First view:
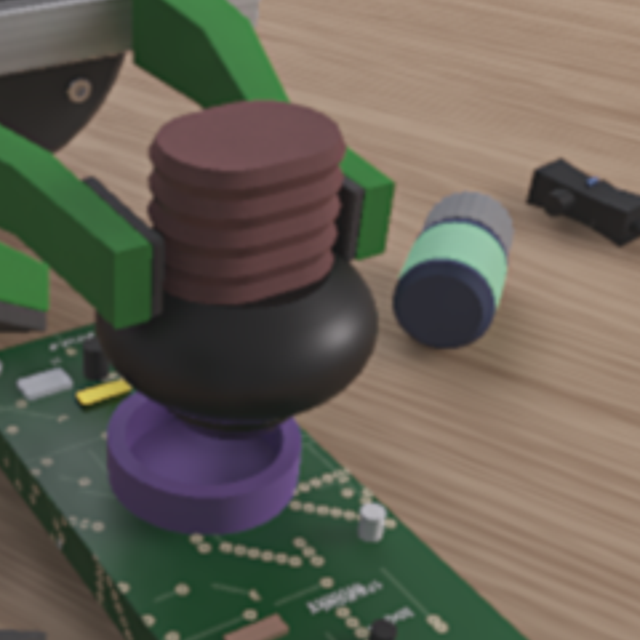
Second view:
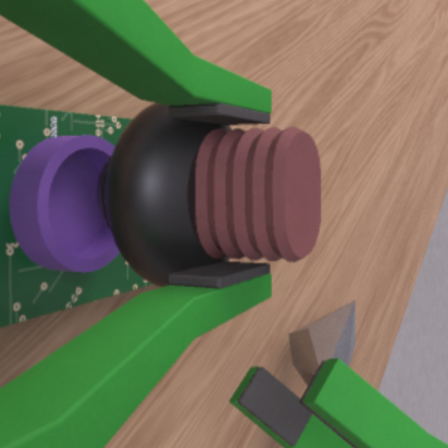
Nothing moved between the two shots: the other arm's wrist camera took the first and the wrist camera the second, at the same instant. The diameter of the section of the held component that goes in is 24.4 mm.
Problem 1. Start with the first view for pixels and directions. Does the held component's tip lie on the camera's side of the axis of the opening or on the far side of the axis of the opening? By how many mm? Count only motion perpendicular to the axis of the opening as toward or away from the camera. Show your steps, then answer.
The first view: tip at [229, 404], opening at [204, 433]
The second view: tip at [124, 192], opening at [91, 203]
Let g be the gap along the axis, d the offset away from the first view's camera, and s the offset to the right in the first view
s ≈ 3.7 mm
In the first view it looks 4.8 mm out along the axis: 0.79 g + 0.61 d - 0.01 s = 4.8
In the second view it looks 7.0 mm out along the axis: 0.75 g - 0.58 d + 0.34 s = 7.0
Solving: g = 6.9 mm, d = -1.0 mm
Final answer: camera's side, 1.0 mm

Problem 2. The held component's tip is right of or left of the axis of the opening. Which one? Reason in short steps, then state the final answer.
Tip at [229, 404], opening at [204, 433]
Gap along the axis ≈ 7.0 mm
Pushed straight in, it lands at [226, 439]
Its miss has a component of 22.8 px right
Scale that way ≈ 6.25 px/mm
Offset = 22.8 / 6.25 = 3.6 mm
Final answer: right
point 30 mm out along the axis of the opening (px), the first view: [213, 271]
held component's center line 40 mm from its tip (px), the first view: [246, 167]
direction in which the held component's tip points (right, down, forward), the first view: [-0.01, 0.78, 0.63]
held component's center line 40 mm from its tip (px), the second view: [282, 194]
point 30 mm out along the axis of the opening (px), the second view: [203, 205]
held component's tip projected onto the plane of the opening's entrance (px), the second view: [100, 192]

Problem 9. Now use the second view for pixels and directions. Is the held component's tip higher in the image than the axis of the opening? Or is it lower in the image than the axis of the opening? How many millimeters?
higher, 2.6 mm

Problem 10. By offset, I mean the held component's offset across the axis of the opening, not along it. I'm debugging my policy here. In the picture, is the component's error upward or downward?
Upward
